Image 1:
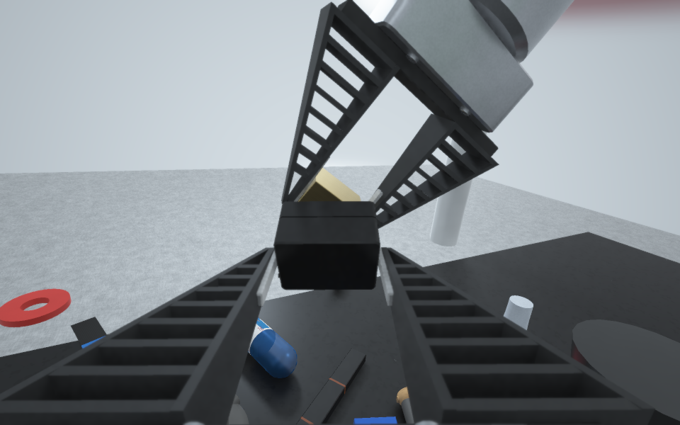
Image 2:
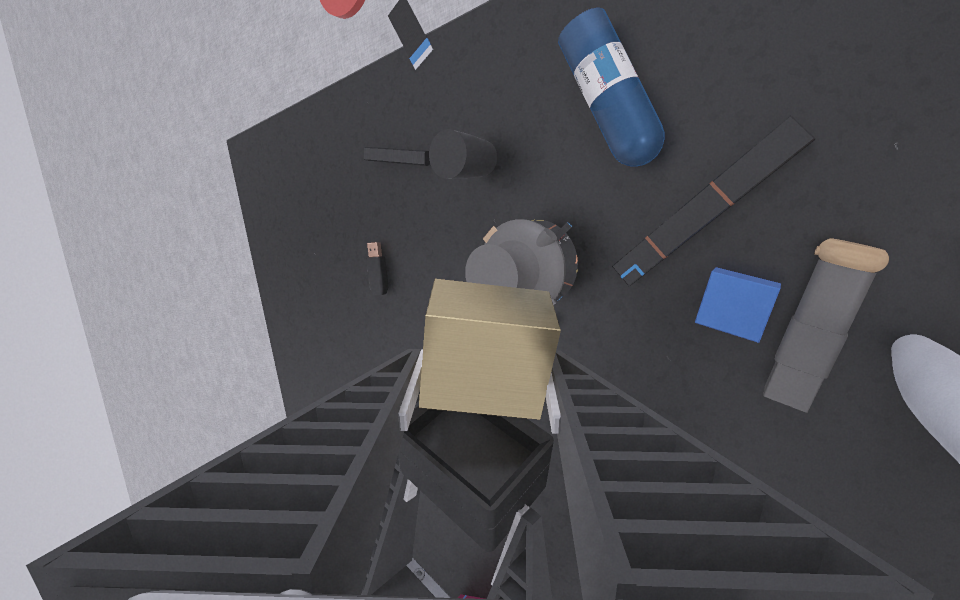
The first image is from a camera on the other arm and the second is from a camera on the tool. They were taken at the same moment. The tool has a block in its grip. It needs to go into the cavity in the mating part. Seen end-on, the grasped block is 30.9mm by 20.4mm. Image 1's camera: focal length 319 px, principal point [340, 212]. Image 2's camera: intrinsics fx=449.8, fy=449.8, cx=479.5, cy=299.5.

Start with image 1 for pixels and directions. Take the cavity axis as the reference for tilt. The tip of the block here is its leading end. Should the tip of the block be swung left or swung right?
It should be swung left.
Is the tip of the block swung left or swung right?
It's swung right.
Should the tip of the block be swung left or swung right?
It should be swung left.
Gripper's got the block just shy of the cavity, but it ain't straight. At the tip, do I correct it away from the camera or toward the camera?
Away
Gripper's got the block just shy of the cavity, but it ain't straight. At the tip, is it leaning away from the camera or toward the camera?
Toward
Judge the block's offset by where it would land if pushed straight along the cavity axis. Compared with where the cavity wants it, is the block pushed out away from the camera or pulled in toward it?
Pushed out
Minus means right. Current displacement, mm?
1 mm
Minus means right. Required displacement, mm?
-1 mm
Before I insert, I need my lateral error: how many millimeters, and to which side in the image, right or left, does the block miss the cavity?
1 mm, left
